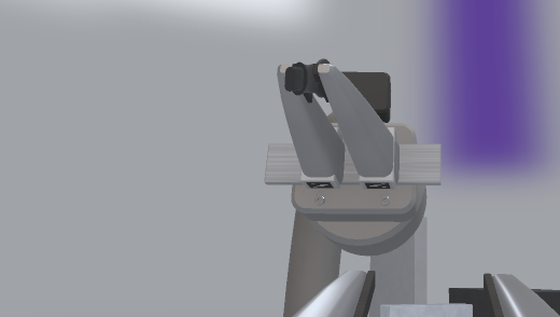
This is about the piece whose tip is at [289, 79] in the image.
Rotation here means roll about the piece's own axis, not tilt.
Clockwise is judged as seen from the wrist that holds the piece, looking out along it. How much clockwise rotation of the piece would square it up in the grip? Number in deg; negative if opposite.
4.0
